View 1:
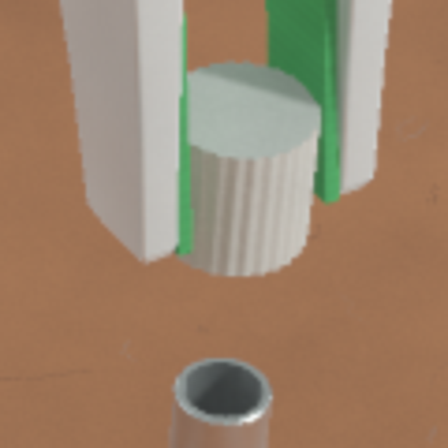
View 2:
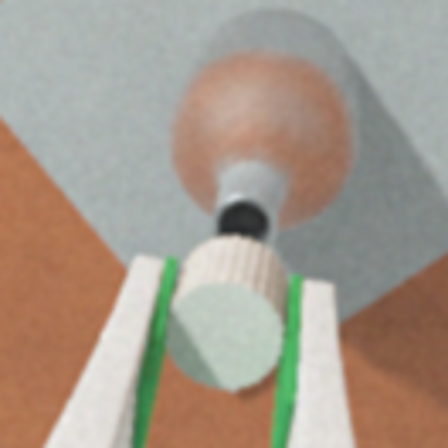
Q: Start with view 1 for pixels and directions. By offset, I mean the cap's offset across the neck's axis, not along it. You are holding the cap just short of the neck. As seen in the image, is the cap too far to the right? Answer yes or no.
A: No
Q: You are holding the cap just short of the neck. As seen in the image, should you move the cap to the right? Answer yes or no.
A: Yes
